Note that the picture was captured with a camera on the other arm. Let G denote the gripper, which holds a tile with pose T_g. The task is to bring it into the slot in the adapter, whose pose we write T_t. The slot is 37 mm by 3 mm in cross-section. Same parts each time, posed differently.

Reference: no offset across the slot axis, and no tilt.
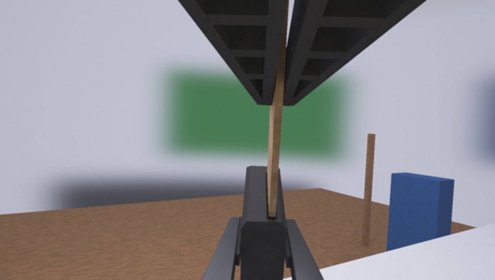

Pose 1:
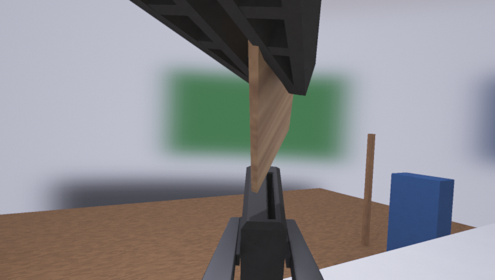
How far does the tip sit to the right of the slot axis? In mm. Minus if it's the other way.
-0.5

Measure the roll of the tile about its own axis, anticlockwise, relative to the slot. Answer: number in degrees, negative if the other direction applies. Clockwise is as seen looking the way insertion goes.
-23

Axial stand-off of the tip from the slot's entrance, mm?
15.1 mm

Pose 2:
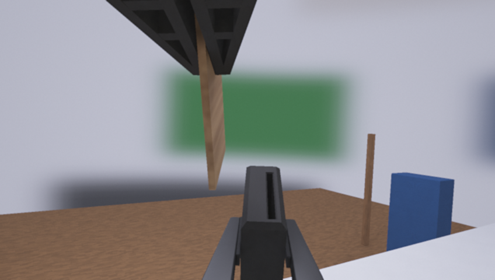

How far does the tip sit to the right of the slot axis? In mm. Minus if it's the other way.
-23.0

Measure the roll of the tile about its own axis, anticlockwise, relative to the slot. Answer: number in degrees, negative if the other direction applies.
0

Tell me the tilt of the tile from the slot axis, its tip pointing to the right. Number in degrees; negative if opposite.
2

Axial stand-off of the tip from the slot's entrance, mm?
11.8 mm

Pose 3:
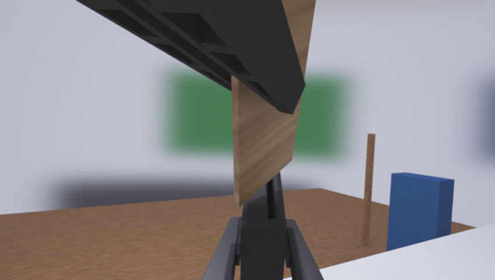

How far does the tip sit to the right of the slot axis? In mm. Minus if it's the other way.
-2.7

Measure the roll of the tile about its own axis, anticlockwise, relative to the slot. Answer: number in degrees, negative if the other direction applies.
-39

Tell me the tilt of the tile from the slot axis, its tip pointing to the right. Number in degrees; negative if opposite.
-1

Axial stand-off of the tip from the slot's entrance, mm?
4.8 mm

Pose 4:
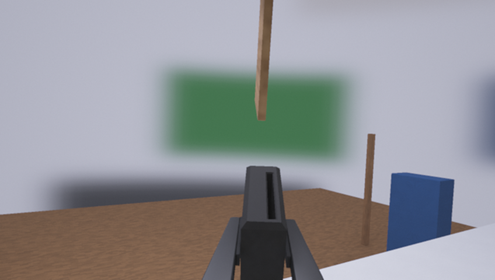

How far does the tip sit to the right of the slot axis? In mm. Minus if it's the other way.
-6.1

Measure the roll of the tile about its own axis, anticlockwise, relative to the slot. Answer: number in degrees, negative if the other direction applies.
2

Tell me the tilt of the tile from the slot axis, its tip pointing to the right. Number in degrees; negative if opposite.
-1

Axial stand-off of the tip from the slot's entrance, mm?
39.6 mm

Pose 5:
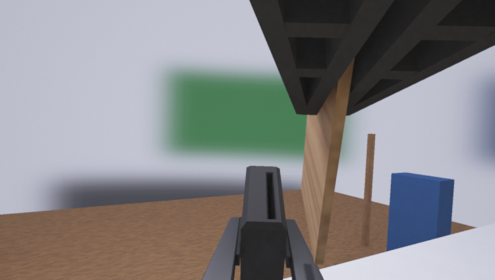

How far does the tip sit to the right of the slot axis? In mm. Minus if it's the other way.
16.0

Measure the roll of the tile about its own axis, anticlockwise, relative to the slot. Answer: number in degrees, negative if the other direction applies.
0

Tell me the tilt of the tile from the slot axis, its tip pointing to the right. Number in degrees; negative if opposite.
1

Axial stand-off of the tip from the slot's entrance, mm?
8.7 mm
